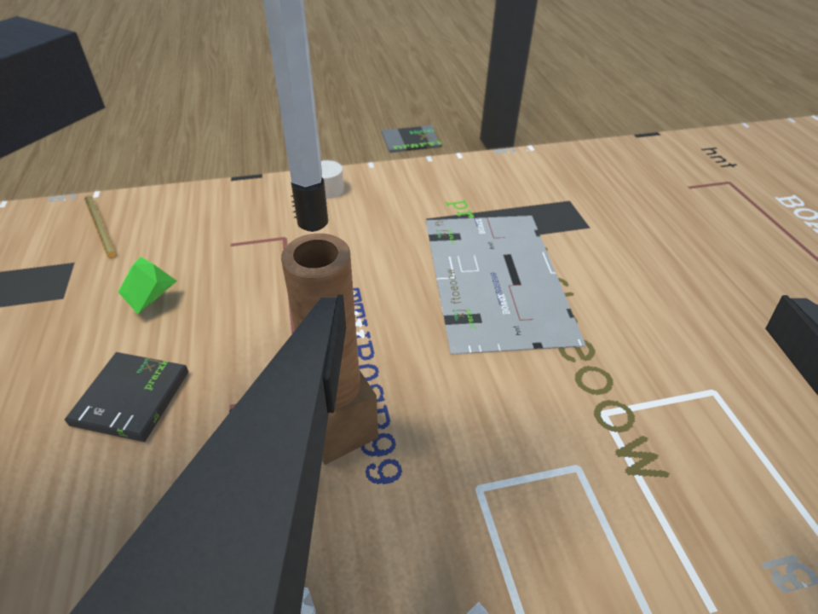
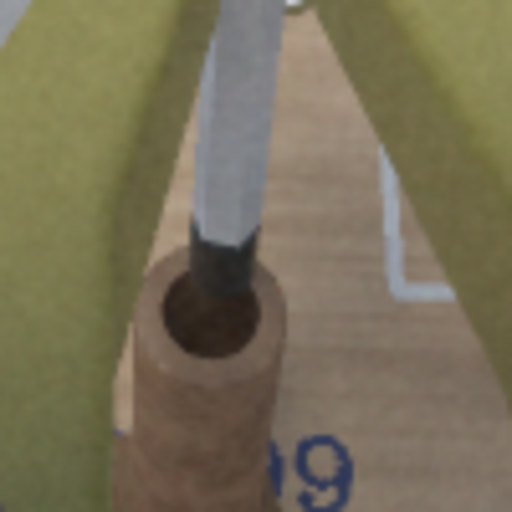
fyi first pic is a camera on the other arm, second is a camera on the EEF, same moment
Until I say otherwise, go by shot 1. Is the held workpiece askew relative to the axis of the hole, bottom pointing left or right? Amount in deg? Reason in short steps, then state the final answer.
Bottom at [313, 224]
30 mm back along its center line: [297, 101]
If it were straight, that would be at [297, 101]
The difference has a component of 0.2 px left
At about 5.19 px/mm, that's 0.2 / 5.19 = 0.0 mm
Its rear end leans asin(0.0 / 30) = 0° that way
Answer: 0°
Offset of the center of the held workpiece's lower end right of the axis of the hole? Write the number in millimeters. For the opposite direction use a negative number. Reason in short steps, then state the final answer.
Bottom at [313, 224], hole at [315, 253]
Gap along the axis ≈ 9.2 mm
Pushed straight in, it lands at [317, 255]
Its miss has a component of 1.3 px right
Scale that way ≈ 4.12 px/mm
Offset = 1.3 / 4.12 = 0.3 mm
Answer: 0.3
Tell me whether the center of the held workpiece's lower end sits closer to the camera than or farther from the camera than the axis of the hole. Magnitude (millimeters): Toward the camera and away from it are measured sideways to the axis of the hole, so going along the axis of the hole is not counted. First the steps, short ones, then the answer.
Shot 1: bottom at [313, 224], hole at [315, 253]
Shot 2: bottom at [221, 271], hole at [211, 311]
Let g be the gap along the axis, d the offset away from shot 1's camera, and s the offset to the right in shot 1
s ≈ 0.3 mm
In shot 1 it looks 6.6 mm out along the axis: 0.77 g + 0.64 d = 6.6
In shot 2 it looks 0.7 mm across the axis (right is positive): -1.0 d - 0.06 s = 0.7
Solving: g = 9.2 mm, d = -0.7 mm
Answer: 0.7 mm closer
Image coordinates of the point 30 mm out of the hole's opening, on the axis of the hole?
[301, 142]
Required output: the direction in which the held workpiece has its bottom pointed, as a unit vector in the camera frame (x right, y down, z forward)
[-0.01, 0.72, 0.70]
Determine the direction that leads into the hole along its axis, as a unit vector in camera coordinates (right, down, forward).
[-0.01, 0.71, 0.70]
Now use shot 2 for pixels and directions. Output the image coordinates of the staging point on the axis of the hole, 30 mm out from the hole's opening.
[222, 180]
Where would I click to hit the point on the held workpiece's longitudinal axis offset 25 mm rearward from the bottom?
[231, 157]
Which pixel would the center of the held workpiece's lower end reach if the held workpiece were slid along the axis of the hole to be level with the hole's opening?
[217, 309]
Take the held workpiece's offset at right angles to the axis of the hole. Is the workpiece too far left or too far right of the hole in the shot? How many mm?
Right, 0.7 mm
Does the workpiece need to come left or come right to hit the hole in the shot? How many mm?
Left, 0.7 mm
